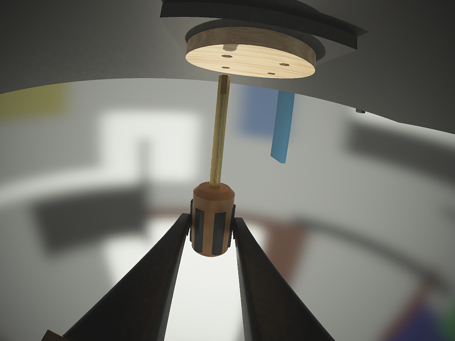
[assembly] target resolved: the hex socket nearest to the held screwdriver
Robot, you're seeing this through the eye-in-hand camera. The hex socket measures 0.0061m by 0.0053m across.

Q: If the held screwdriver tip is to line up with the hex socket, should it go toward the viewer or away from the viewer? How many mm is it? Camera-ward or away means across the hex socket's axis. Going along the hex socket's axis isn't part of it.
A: toward, 0.1 mm

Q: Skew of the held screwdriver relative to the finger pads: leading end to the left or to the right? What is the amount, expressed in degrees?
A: 0 degrees

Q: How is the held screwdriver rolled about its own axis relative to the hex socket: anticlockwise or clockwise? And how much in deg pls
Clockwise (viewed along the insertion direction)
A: Can't tell exactly from this view: somewhere between 26 degrees clockwise and 14 degrees anticlockwise. A closer look or another angle would help.
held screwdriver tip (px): (225, 75)
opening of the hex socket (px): (226, 56)
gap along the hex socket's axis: 10.3 mm
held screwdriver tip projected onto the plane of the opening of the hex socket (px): (226, 56)
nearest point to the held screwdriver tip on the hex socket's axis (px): (224, 75)
